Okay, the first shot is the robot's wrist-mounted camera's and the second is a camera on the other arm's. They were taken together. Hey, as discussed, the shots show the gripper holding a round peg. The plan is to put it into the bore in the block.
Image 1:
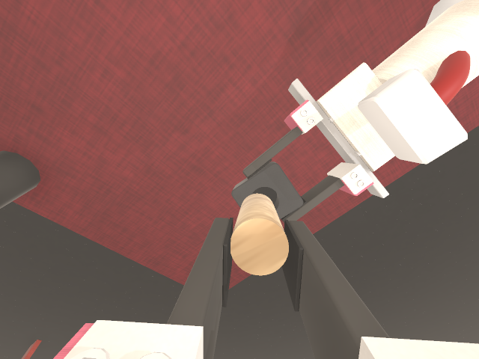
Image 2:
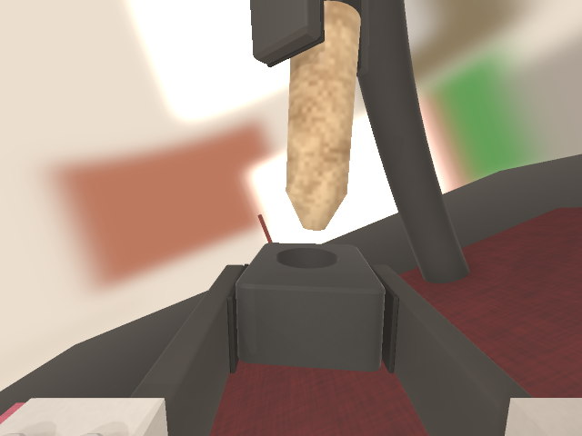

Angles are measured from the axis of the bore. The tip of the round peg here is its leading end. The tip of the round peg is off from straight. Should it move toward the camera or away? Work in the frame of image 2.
toward
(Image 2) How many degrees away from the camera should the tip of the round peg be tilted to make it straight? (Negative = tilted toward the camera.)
-2°
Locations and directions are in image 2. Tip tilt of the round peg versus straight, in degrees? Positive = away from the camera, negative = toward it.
+2°
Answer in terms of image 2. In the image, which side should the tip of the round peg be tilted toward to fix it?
Right
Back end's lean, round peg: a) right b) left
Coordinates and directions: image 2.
a
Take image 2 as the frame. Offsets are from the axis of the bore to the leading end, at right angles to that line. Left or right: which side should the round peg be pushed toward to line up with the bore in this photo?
left
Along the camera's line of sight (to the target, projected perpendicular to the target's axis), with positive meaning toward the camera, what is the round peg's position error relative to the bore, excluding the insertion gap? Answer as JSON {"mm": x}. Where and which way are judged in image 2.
{"mm": -5.3}
